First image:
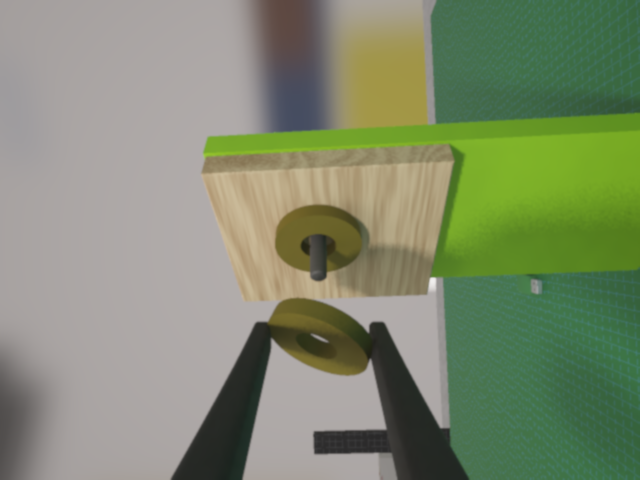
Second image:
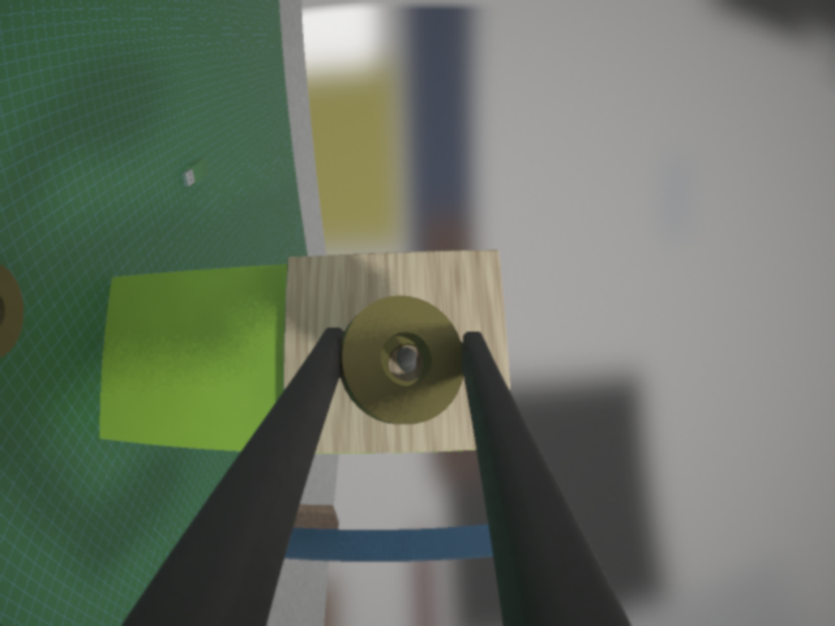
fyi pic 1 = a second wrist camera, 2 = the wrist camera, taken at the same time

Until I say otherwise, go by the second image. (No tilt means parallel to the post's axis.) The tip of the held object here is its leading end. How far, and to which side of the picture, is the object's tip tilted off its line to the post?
22° to the left

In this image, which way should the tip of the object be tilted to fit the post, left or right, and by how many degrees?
Right, 22 degrees

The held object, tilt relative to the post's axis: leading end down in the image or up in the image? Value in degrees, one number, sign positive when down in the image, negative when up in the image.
1

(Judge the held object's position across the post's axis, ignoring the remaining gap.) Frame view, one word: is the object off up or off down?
down

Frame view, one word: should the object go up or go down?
up
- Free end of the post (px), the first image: (318, 277)
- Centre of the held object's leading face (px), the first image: (323, 330)
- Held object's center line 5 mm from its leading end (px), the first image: (318, 341)
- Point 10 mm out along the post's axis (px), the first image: (318, 295)
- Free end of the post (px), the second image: (406, 356)
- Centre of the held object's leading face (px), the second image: (399, 361)
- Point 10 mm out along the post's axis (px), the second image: (406, 352)
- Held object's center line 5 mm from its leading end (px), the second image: (404, 359)
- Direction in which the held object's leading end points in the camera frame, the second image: [-0.38, 0.24, 0.89]
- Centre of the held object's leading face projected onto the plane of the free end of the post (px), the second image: (401, 371)
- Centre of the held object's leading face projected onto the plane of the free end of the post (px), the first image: (322, 268)

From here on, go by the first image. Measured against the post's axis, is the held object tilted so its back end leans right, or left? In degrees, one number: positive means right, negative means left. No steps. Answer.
-22

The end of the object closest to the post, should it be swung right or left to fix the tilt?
It should be swung left.
